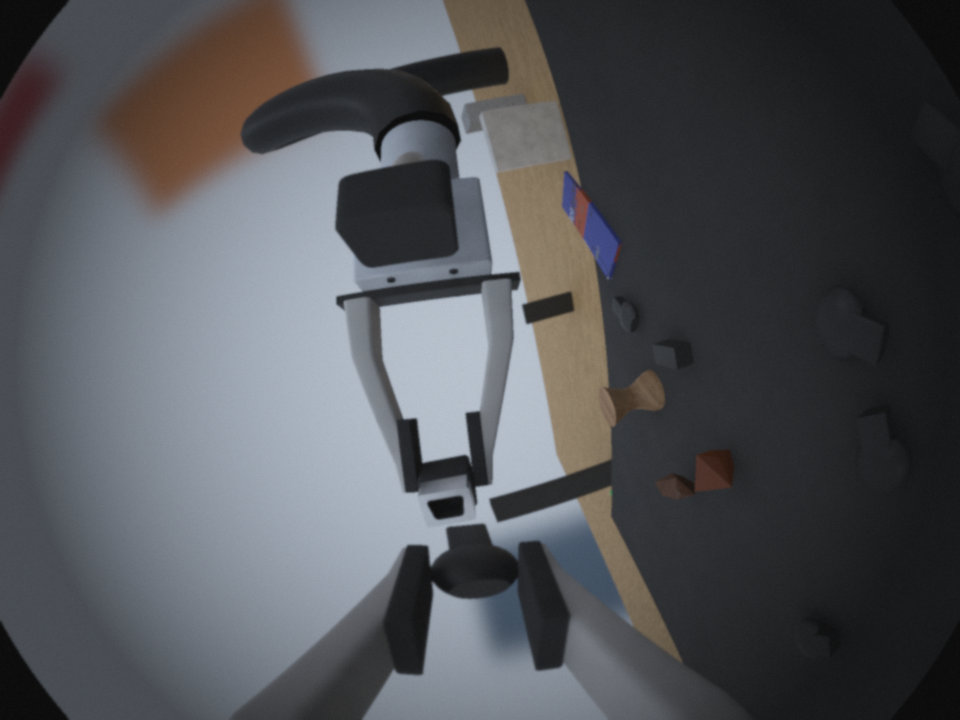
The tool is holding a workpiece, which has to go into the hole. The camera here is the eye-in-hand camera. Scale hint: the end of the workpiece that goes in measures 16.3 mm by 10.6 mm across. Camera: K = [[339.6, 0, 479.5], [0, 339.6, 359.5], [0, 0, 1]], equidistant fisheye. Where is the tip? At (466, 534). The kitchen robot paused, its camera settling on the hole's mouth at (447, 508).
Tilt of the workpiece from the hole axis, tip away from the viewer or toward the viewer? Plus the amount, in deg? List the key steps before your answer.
If it were straight, the workpiece would be seen about 37° from end-on
It's seen about 36° from end-on
Its tail end leans 37 - 36 = 1° toward the viewer, so its tip points away from the viewer
Final answer: away, 1°
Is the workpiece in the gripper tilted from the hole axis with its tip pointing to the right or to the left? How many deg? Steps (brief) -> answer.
Tip at (466, 534)
30 mm back along its center line: (478, 583)
If it were straight, that would be at (468, 585)
The difference has a component of 9.6 px to the right
At about 3.03 px/mm, that's 9.6 / 3.03 = 3.2 mm
Its tail end leans asin(3.2 / 30) = 6° that way, so its tip points to the left
Final answer: left, 6°
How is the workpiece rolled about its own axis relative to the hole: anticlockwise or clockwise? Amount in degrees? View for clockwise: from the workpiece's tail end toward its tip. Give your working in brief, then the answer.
Across its tip, its midline runs from (447, 536) to (484, 532)
Matched to the hole, that would run from (448, 538) to (484, 530)
So it's rolled about 10° clockwise
Final answer: clockwise, 10°
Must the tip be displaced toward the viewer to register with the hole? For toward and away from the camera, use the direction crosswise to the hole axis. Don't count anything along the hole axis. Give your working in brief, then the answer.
Tip at (466, 534), hole at (447, 508)
Gap along the axis ≈ 26.3 mm
Pushed straight in, it lands at (464, 502)
Its miss has a component of 6.2 px toward the viewer
Scale that way ≈ 1.74 px/mm
Offset = 6.2 / 1.74 = 3.6 mm
Final answer: no
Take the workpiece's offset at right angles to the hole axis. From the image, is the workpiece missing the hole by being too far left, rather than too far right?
No
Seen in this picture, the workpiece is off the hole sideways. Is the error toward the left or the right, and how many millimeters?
Toward the right, 8.3 mm
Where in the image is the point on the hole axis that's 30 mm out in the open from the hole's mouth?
(445, 546)
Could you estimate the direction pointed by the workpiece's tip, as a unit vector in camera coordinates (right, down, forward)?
[-0.17, -0.10, 0.98]
